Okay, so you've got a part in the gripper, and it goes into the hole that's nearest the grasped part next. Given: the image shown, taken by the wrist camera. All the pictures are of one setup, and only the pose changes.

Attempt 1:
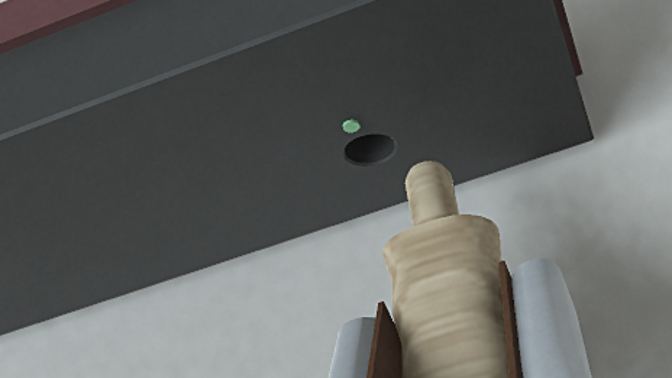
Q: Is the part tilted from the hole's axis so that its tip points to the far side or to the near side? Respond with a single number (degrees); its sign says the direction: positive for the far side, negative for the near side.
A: 2
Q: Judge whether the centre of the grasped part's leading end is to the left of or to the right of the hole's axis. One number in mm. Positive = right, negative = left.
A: 6.3
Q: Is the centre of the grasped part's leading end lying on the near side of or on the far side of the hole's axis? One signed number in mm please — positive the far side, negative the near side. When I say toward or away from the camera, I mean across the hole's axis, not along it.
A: -2.6
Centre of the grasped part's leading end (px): (426, 172)
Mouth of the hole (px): (370, 150)
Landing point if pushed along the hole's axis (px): (417, 129)
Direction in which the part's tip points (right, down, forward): [-0.18, -0.85, 0.50]
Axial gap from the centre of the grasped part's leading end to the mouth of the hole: 6.4 mm

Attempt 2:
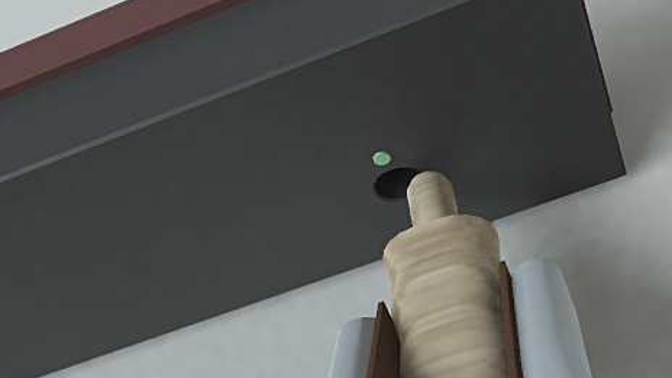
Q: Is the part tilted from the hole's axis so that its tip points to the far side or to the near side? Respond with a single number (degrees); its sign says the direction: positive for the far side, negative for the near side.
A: 4
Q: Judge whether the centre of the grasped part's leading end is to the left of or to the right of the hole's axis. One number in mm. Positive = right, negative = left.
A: 3.4
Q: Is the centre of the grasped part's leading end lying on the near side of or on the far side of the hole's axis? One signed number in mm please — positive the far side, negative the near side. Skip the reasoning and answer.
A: -0.6
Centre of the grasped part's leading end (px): (428, 183)
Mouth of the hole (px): (400, 185)
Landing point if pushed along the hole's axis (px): (426, 176)
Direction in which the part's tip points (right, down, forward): [-0.17, -0.78, 0.60]
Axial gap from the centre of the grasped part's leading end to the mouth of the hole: 1.1 mm

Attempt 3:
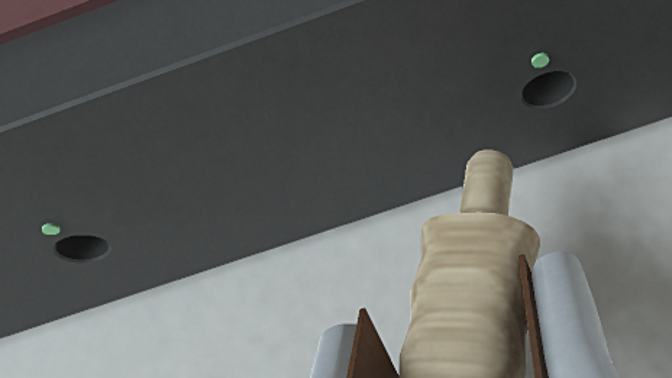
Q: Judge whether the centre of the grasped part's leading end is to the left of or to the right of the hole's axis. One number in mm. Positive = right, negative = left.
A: -9.0
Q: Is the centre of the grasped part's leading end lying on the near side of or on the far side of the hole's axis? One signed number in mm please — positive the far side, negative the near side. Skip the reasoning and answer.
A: 0.6
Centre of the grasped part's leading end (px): (491, 160)
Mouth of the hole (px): (548, 90)
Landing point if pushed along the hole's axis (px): (478, 116)
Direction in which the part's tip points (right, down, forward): [0.14, -0.89, 0.44]
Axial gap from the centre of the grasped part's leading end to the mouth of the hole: 6.6 mm

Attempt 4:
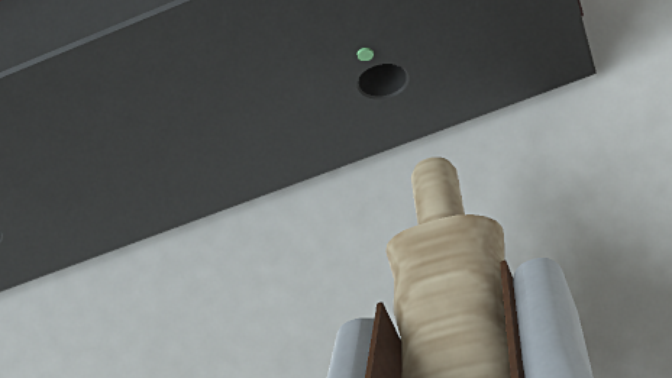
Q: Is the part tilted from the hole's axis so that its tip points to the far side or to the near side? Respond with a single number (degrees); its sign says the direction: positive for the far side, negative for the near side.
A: -1
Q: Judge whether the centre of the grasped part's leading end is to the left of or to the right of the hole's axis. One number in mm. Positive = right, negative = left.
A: 3.6
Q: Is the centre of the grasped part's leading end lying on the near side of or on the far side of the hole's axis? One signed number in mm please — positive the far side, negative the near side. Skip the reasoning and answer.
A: -2.8
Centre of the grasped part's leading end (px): (432, 167)
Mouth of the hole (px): (383, 81)
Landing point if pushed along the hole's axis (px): (406, 61)
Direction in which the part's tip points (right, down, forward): [-0.15, -0.87, 0.46]
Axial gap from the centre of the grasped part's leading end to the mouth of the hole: 16.9 mm
